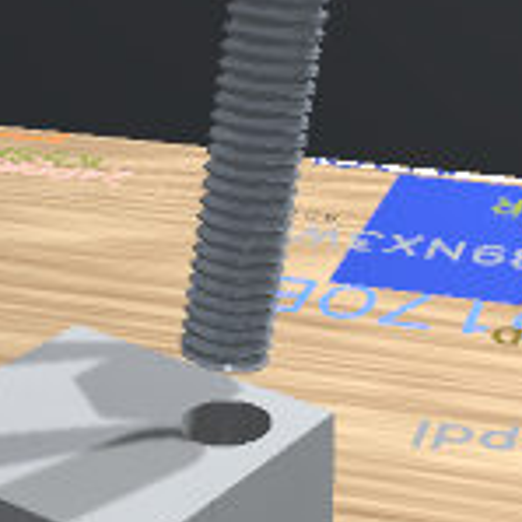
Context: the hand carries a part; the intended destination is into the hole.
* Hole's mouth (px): (225,422)
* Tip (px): (223,356)
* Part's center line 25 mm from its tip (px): (246,212)
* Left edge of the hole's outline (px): (179,424)
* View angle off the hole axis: 60 degrees
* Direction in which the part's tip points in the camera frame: [-0.17, 0.84, 0.52]
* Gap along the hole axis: 13 mm
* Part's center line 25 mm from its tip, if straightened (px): (218,216)
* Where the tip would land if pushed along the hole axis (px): (226,422)

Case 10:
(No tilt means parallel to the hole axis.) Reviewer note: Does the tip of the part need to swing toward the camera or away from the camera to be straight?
The tip needs to swing 6° away from the camera.

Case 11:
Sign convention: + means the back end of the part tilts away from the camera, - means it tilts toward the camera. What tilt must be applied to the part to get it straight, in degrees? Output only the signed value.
-6

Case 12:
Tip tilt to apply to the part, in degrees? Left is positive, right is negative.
-10°
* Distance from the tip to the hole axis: 0 mm
